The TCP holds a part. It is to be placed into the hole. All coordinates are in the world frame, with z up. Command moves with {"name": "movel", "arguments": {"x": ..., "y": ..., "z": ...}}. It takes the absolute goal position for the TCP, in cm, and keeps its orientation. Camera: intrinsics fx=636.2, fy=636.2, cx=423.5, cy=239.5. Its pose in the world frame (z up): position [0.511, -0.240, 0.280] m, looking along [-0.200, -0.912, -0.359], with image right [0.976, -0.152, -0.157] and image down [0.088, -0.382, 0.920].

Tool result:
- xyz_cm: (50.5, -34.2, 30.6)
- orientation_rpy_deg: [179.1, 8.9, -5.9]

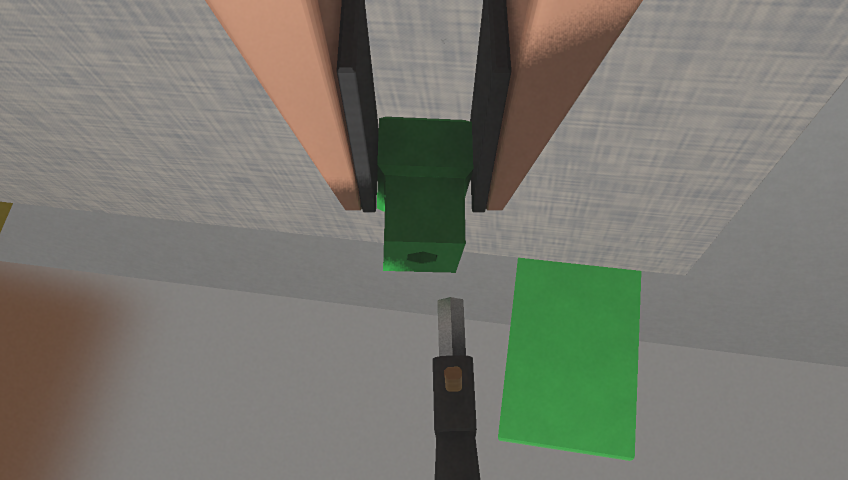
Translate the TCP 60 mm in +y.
{"name": "movel", "arguments": {"x": 50.5, "y": -28.2, "z": 30.6}}
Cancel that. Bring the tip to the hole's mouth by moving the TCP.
{"name": "movel", "arguments": {"x": 49.9, "y": -34.0, "z": 29.9}}
